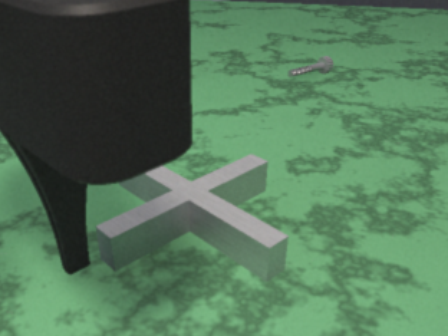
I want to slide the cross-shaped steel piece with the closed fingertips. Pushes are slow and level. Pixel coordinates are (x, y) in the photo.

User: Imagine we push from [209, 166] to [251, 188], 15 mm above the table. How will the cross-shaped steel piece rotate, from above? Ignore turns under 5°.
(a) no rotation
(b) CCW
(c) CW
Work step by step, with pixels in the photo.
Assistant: In the photo, it goes mostly right.
The center of mass is at [190, 206].
The push's line passes above the center of mass.
Pushing right, above the center of mass, turns it clockwise.
Answer: c
